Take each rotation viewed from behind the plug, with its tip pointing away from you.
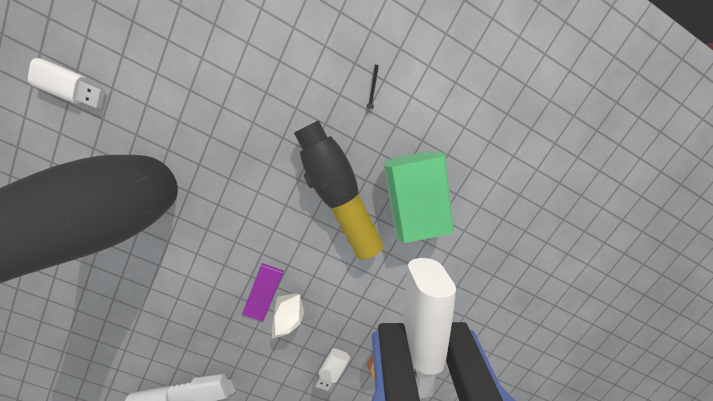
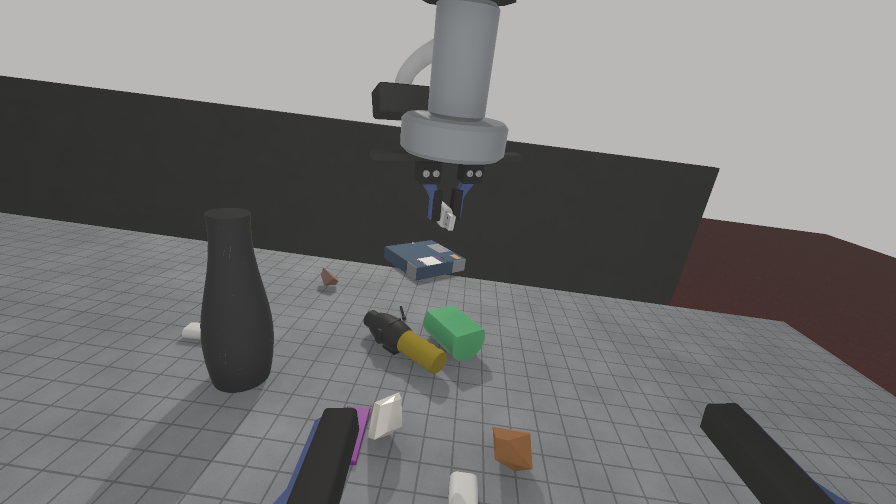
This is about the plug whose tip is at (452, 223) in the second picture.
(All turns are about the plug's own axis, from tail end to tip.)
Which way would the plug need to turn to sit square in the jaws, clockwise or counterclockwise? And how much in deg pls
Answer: clockwise, 6°
